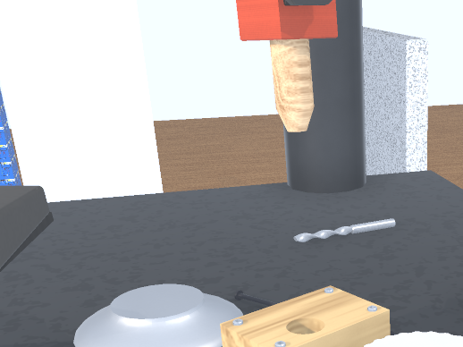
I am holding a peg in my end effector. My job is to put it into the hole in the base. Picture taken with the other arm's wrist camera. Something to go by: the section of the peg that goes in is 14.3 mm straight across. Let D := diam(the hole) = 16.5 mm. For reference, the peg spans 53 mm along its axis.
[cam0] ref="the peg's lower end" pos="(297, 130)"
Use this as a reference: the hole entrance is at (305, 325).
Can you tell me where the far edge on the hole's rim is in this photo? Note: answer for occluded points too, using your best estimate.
(305, 318)

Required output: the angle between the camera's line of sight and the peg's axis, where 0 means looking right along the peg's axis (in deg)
84°

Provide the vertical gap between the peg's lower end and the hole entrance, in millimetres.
82.1 mm

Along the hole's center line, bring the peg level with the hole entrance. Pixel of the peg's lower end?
(309, 325)

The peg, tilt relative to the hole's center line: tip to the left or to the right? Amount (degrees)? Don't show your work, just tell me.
right, 1°

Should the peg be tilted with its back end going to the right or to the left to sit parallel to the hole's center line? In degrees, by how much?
right, 1°

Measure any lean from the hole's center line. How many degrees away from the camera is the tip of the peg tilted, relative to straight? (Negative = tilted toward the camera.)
-4°

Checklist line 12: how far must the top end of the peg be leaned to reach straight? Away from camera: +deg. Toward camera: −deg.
-4°

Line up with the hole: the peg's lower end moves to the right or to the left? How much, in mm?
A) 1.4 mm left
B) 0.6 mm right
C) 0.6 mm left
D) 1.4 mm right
A

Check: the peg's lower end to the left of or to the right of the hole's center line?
right

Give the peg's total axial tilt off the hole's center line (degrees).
4°
